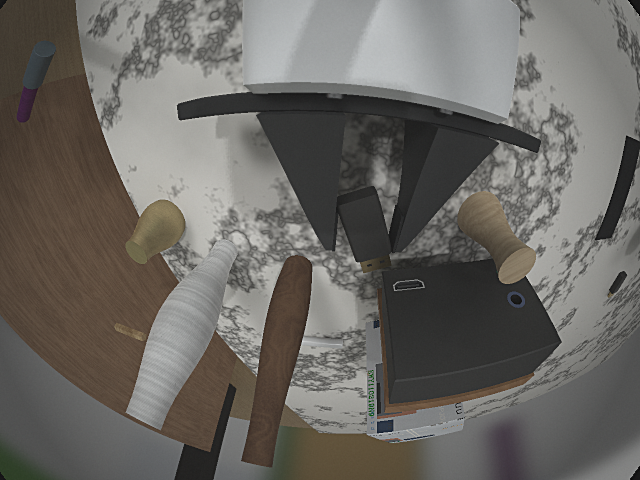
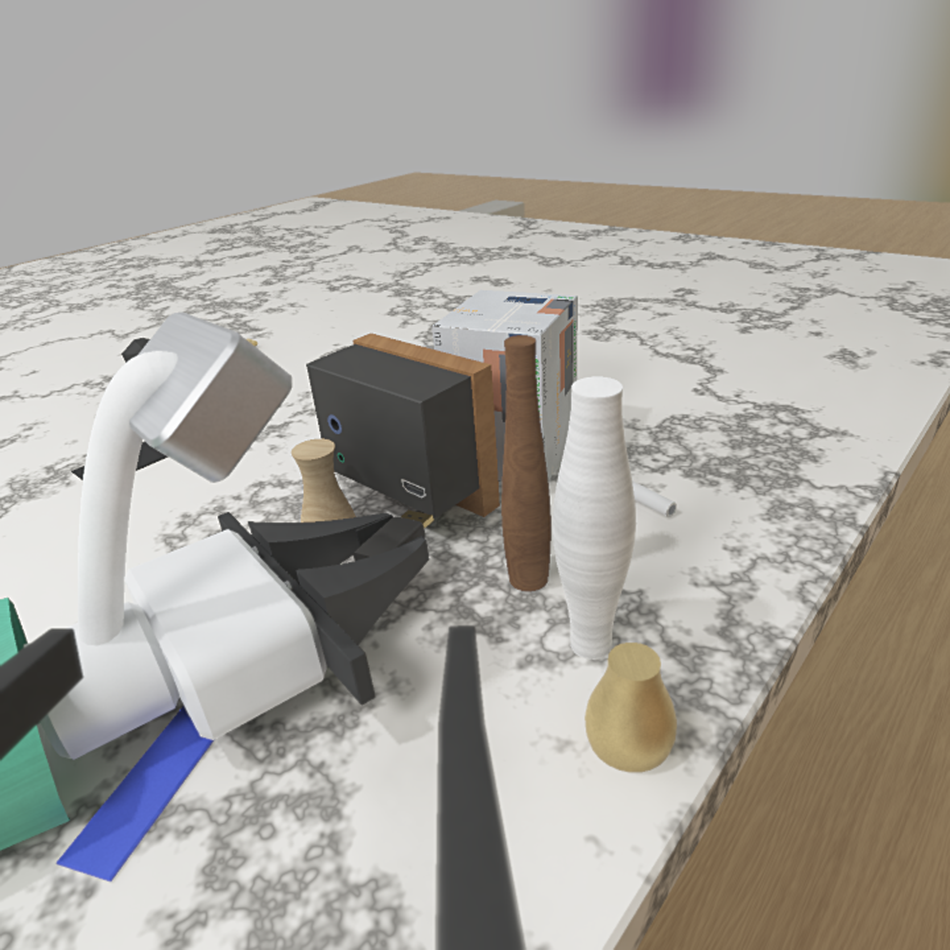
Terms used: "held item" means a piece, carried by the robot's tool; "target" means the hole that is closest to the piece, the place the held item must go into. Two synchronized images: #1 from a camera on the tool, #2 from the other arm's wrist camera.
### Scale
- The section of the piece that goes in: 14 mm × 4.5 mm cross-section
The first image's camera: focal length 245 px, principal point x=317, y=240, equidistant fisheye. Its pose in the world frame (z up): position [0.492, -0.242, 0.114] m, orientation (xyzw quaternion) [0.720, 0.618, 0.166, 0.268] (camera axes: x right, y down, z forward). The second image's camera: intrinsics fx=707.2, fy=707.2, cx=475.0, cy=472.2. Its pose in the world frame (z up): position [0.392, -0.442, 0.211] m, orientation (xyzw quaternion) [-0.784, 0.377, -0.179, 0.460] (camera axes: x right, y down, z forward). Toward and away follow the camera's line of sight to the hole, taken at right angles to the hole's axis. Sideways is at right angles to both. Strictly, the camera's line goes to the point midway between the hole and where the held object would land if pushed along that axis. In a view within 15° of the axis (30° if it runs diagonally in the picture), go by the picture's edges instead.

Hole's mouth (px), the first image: x=408, y=284
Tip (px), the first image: x=376, y=266
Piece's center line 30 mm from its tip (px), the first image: x=361, y=214
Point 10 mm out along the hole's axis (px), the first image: x=409, y=270
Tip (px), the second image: x=421, y=516
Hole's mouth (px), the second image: x=413, y=489
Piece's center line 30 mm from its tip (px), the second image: x=382, y=552
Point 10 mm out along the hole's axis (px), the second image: x=398, y=498
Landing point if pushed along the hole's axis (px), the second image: x=437, y=505
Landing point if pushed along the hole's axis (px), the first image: x=377, y=283

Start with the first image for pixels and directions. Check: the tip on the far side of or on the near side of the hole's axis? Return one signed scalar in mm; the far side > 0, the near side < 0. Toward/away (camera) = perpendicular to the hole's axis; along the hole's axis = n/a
+0.8

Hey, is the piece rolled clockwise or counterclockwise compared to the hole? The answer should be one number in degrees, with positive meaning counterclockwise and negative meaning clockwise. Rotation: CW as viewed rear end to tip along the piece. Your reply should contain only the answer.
+5

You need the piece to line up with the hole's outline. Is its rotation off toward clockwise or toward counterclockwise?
It's off toward counterclockwise.

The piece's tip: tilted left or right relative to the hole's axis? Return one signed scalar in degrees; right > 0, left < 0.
+10

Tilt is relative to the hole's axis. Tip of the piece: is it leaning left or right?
Right.
